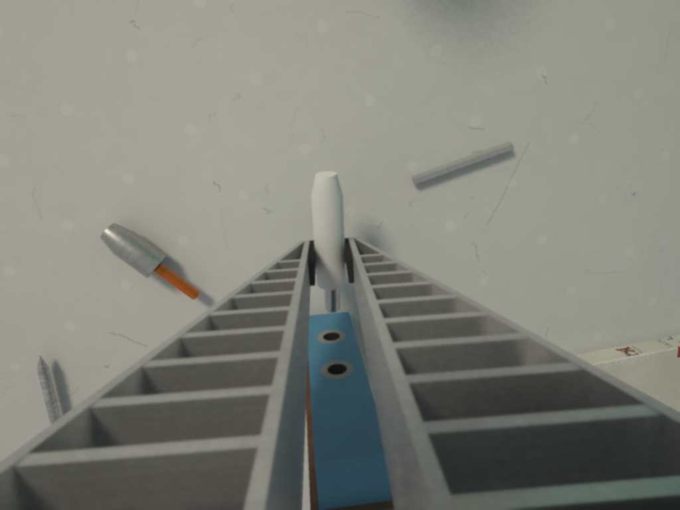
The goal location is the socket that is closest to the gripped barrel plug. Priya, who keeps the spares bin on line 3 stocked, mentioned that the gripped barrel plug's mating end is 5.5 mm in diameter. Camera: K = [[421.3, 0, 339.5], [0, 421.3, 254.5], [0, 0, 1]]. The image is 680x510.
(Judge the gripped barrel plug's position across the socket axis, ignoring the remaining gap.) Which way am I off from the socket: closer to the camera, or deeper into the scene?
Deeper into the scene.
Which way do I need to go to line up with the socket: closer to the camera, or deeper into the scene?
Closer to the camera.
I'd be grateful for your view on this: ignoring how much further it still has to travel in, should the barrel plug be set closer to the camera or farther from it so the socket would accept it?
closer
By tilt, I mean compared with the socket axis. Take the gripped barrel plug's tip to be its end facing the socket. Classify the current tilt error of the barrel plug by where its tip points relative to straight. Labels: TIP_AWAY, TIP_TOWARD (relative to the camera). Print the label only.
TIP_AWAY
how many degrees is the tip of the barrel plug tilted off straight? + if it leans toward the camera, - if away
-8.3°
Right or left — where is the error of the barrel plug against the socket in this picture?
Right
